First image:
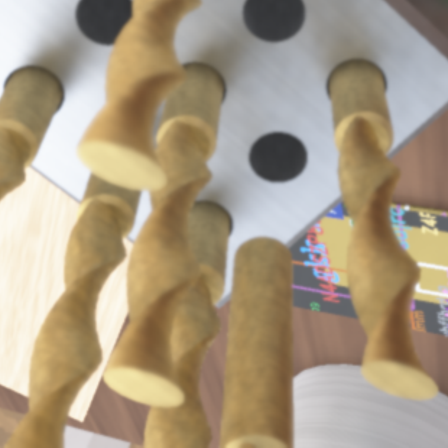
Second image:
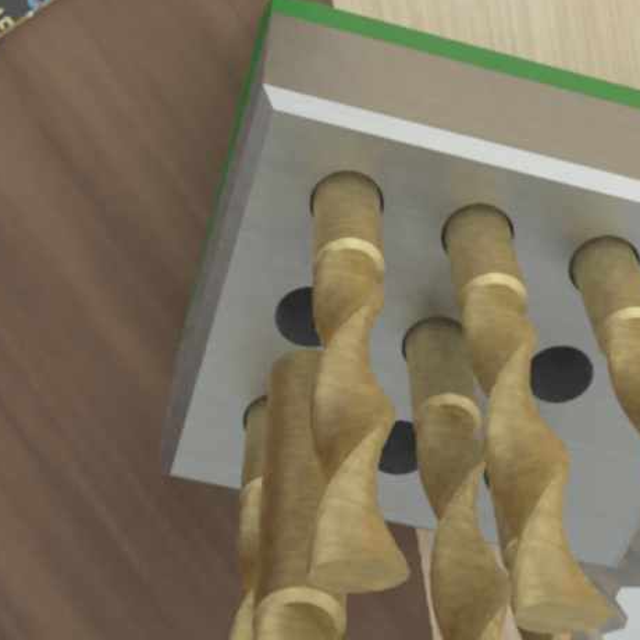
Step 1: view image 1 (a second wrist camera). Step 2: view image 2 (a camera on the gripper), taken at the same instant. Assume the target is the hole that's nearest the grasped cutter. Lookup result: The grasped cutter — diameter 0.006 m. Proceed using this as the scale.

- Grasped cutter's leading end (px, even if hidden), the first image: [263, 257]
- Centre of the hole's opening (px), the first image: [278, 157]
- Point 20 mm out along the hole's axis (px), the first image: [277, 262]
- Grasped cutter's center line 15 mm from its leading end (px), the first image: [259, 357]
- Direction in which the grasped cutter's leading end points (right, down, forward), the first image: [-0.02, -0.42, 0.91]
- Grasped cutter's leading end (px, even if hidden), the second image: [305, 375]
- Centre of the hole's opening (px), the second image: [310, 317]
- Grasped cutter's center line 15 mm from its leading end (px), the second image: [302, 495]
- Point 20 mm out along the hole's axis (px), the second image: [307, 451]
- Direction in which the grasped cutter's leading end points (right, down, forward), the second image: [-0.03, -0.41, 0.91]
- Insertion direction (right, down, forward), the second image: [-0.03, -0.42, 0.91]
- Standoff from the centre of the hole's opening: 14.6 mm
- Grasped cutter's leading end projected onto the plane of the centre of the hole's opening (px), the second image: [307, 284]
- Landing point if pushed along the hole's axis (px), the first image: [265, 182]
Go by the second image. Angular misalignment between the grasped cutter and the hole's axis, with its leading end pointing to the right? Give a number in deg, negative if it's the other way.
0
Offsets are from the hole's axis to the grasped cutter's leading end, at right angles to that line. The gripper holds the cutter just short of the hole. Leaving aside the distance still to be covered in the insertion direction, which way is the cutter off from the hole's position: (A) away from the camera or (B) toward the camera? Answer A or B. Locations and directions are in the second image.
B
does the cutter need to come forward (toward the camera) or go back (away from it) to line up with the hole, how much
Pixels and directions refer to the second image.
back, 3.6 mm
